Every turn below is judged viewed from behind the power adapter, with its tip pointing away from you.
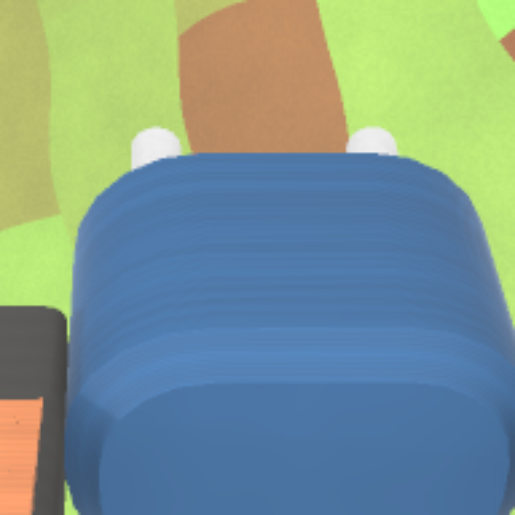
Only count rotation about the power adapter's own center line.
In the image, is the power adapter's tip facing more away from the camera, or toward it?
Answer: away
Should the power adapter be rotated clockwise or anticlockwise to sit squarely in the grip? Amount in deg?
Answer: 0 degrees
